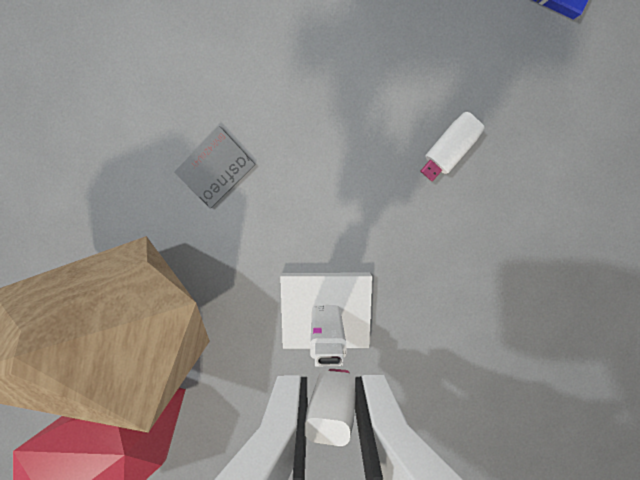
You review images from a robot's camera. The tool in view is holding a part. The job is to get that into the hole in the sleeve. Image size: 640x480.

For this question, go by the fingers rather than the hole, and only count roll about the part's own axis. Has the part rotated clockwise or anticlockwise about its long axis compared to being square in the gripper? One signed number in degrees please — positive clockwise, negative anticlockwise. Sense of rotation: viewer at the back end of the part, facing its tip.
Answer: 1

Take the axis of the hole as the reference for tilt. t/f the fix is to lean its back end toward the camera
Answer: false

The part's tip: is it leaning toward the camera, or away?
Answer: away

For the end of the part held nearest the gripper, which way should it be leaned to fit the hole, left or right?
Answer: right

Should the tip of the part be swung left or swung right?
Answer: It should be swung left.

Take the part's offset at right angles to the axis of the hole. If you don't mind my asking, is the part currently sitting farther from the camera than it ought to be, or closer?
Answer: farther

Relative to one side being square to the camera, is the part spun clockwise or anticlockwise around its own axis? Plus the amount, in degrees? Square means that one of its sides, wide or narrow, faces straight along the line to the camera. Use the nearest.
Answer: Anticlockwise, 10 degrees
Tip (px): [339, 371]
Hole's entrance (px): [329, 360]
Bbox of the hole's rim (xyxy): [318, 357, 340, 364]
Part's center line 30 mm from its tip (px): [328, 425]
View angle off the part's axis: 27 degrees
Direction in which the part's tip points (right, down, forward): [0.17, -0.02, 0.99]
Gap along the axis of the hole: 3.6 mm
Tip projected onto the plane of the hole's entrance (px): [338, 365]
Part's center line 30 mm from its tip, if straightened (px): [347, 445]
